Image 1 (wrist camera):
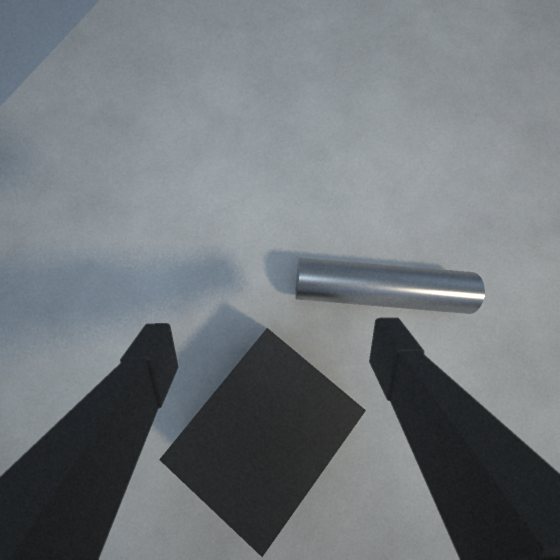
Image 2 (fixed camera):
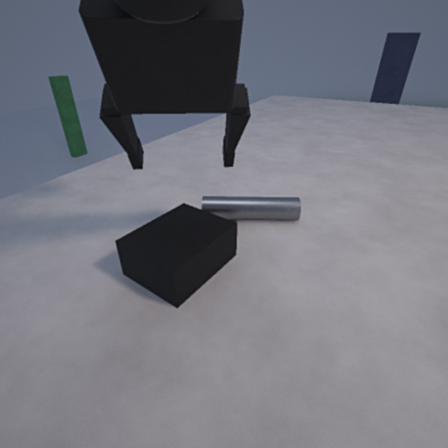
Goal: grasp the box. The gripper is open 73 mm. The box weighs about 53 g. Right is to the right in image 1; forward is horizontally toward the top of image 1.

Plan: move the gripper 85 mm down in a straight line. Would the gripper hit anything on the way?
Yes.
